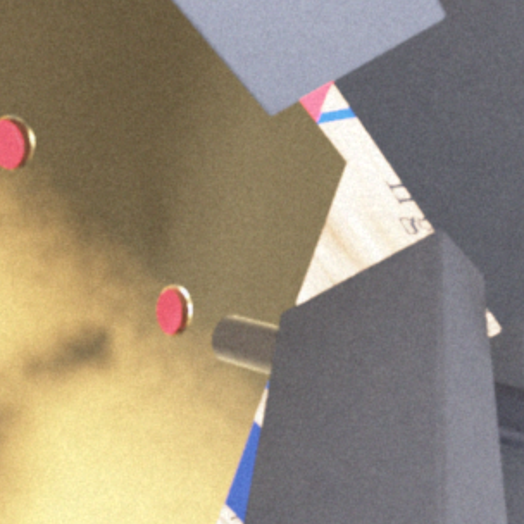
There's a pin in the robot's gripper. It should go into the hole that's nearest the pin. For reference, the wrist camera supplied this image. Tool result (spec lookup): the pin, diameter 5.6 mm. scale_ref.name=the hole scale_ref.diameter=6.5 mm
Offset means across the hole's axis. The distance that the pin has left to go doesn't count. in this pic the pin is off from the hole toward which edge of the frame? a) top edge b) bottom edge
b
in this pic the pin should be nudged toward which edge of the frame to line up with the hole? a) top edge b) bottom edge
a
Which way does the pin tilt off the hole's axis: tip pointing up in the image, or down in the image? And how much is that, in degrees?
up, 13.7 deg
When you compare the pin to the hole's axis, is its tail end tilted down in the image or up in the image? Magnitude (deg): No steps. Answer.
down, 13.7 deg
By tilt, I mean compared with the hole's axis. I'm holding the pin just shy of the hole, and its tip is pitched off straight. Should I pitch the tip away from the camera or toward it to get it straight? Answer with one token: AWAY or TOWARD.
TOWARD
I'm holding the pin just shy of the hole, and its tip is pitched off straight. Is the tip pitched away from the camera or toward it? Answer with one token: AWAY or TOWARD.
AWAY
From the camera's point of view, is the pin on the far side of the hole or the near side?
The near side
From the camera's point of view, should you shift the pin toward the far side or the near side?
The far side
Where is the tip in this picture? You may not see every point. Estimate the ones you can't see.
[225, 336]
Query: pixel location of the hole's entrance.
[174, 310]
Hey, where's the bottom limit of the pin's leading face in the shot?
[224, 354]
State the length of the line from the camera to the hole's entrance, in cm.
15.9 cm
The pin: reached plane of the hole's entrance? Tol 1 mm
no
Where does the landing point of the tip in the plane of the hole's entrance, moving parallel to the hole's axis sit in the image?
[158, 345]
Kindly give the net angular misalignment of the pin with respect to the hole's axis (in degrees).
16.7 deg
